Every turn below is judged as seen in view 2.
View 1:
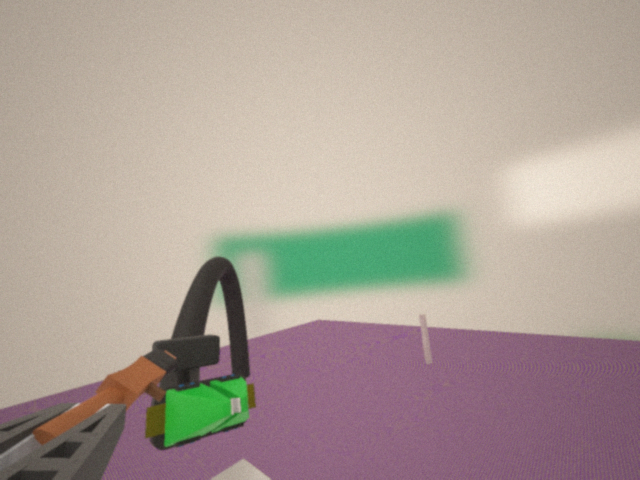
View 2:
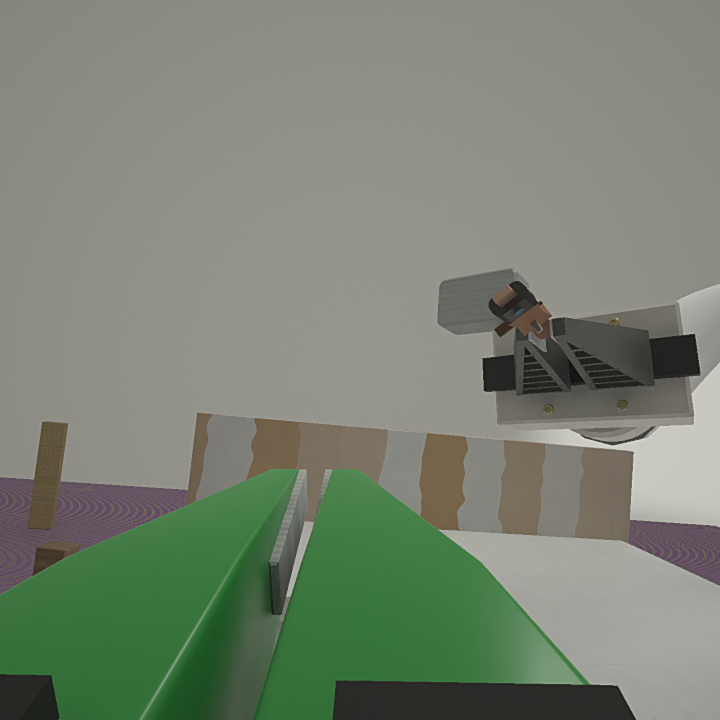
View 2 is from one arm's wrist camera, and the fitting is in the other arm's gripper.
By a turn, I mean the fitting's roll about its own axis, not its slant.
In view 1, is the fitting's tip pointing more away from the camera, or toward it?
Away

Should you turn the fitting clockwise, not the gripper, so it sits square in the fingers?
Yes
